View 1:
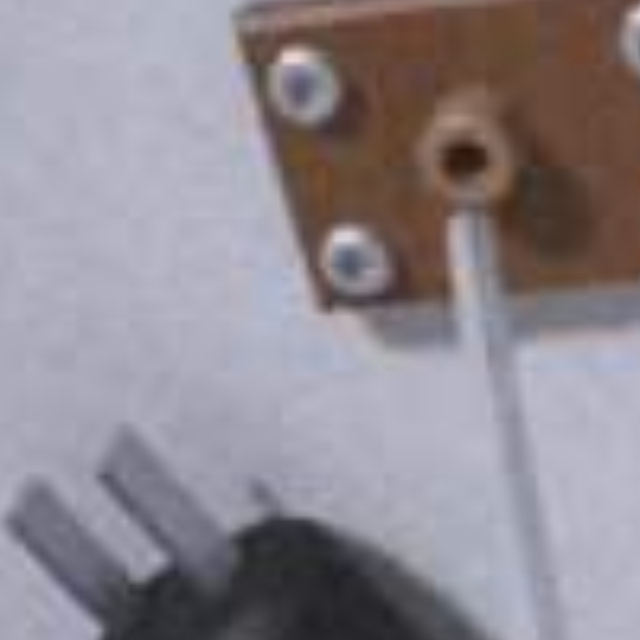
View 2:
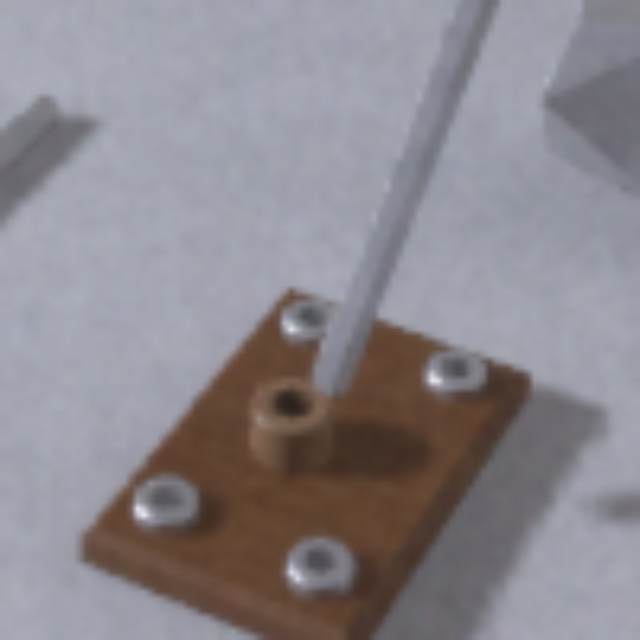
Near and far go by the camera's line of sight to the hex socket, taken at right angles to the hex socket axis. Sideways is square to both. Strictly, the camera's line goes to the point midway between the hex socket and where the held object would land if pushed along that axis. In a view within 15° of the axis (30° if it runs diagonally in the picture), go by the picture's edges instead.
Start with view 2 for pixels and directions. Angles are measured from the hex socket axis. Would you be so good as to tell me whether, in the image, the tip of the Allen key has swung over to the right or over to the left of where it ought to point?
It has swung 16° over to the left.
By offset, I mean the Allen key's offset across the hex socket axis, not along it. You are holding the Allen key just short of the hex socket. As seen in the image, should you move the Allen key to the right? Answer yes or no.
No
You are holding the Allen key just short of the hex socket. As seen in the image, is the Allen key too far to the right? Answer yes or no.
Yes
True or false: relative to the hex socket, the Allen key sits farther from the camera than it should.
False
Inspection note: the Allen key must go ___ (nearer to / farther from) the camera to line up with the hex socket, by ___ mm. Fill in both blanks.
Farther from, 1.4 mm
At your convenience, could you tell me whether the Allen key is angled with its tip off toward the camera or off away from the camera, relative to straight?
Toward
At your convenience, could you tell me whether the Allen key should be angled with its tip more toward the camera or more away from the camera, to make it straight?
Away
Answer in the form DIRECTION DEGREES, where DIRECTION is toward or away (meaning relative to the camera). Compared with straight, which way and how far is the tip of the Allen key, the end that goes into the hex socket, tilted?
toward 8
